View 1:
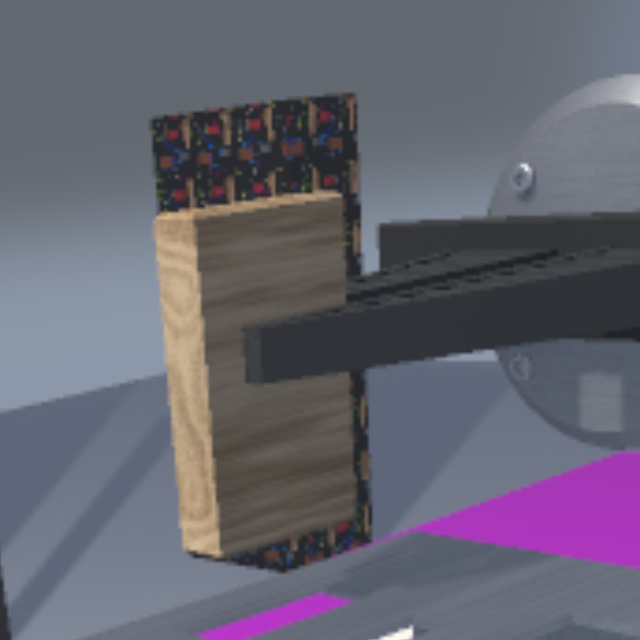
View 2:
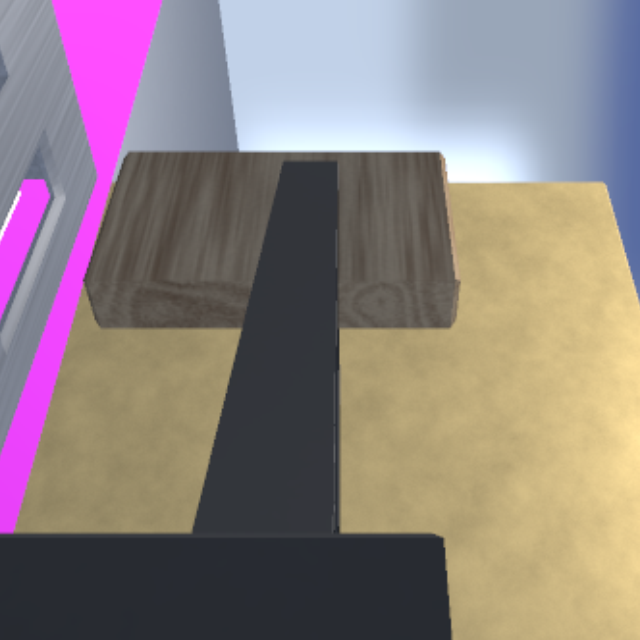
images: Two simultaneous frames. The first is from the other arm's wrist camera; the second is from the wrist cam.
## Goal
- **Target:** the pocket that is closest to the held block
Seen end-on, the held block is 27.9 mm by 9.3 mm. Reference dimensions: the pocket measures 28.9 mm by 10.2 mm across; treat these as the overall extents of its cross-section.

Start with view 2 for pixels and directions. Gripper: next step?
It's lined up and straight, so guide it straight in.
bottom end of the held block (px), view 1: (271, 537)
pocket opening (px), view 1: (275, 610)
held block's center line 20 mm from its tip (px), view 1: (262, 408)
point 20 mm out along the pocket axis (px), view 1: (267, 487)
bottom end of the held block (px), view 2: (110, 234)
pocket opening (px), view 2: (26, 234)
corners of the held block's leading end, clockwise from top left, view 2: (123, 158), (132, 197), (94, 320), (83, 280)
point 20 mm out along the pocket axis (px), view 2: (164, 234)
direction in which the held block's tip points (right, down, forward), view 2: [-1.00, 0.00, 0.00]
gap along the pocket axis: 12.1 mm
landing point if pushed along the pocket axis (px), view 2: (26, 234)
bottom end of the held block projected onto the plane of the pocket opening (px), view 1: (275, 610)
